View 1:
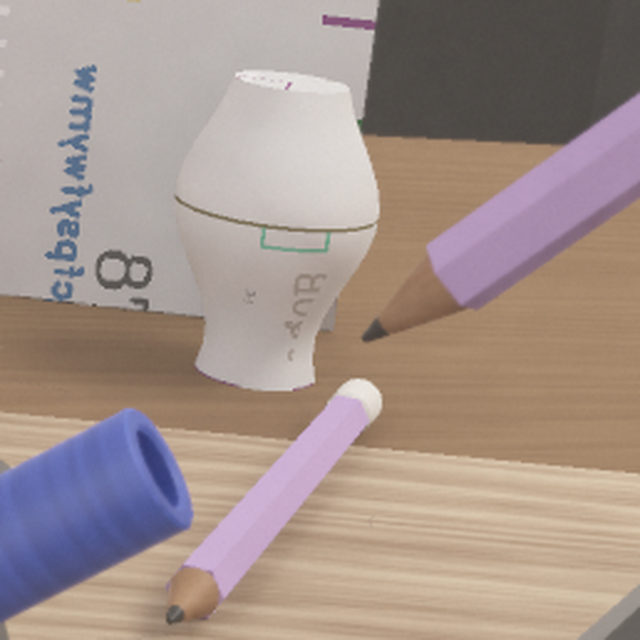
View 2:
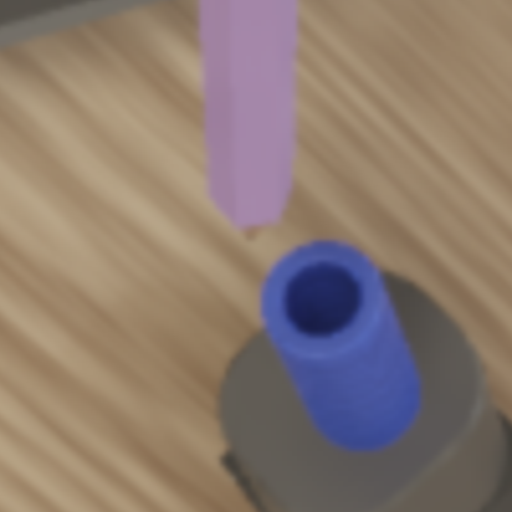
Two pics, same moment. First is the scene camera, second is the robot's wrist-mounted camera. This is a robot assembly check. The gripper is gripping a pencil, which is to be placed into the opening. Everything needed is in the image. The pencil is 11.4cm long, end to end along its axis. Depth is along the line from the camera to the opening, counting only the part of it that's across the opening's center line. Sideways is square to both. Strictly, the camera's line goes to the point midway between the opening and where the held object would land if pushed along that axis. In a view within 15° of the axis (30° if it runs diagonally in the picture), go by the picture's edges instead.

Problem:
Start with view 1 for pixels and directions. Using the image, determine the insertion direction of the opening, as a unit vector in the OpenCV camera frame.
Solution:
[-0.86, 0.46, 0.23]

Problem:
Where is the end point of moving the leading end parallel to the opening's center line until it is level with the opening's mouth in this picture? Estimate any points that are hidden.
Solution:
(161,443)

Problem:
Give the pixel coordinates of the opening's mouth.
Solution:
(161,466)

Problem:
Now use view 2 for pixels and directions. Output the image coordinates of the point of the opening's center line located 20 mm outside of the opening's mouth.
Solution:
(285,217)

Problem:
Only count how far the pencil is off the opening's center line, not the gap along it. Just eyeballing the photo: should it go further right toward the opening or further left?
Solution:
It should go further right.

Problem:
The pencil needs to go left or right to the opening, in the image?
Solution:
Right

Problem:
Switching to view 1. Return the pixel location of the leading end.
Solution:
(363,339)

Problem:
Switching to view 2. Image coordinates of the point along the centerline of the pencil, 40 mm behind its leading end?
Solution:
(248,54)

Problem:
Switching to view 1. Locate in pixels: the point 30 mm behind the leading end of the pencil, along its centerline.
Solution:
(606,169)

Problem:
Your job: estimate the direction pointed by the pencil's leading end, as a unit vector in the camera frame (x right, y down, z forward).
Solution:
[-0.74, 0.56, 0.37]

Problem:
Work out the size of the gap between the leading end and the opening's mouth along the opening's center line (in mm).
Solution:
24 mm

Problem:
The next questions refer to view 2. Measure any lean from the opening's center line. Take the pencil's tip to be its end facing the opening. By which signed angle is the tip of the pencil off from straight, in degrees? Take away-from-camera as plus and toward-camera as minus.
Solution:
+7°

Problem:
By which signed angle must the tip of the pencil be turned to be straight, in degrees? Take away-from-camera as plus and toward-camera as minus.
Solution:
-7°

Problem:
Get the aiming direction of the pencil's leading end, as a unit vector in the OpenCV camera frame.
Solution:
[0.02, 0.57, 0.82]

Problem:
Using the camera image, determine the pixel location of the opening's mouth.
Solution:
(320,296)

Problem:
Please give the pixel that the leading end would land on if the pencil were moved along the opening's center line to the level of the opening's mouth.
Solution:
(296,330)

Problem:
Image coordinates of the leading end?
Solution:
(251,236)

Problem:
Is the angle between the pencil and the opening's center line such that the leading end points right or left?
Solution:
left

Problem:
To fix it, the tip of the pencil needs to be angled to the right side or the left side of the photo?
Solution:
It needs to be angled to the right side.

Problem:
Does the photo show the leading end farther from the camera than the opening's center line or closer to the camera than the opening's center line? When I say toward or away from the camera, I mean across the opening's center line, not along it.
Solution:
closer

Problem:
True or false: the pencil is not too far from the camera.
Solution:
True

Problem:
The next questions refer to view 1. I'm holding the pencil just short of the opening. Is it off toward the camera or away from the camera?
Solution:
It's off away from the camera.

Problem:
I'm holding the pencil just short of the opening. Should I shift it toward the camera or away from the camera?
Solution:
I should shift it toward the camera.

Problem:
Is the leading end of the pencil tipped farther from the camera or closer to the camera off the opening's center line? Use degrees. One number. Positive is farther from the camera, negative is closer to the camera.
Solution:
9

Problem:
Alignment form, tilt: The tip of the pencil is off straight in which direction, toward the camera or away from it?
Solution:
The tip is off straight by 9° away from the camera.

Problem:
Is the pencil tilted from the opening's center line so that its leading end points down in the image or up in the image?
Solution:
down

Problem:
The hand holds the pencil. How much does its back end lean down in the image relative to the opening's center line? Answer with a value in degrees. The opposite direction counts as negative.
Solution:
-7
